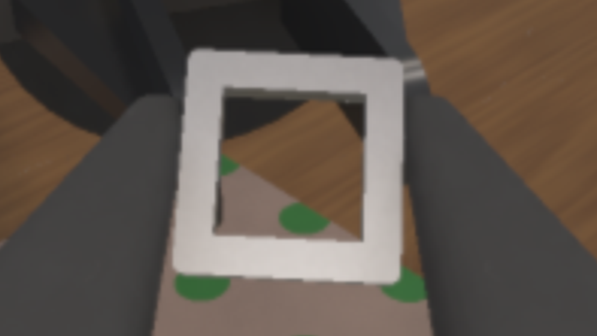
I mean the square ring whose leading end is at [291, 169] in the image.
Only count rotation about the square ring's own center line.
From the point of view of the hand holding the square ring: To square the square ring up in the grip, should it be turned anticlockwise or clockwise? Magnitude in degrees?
anticlockwise, 3°

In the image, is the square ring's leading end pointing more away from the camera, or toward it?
away
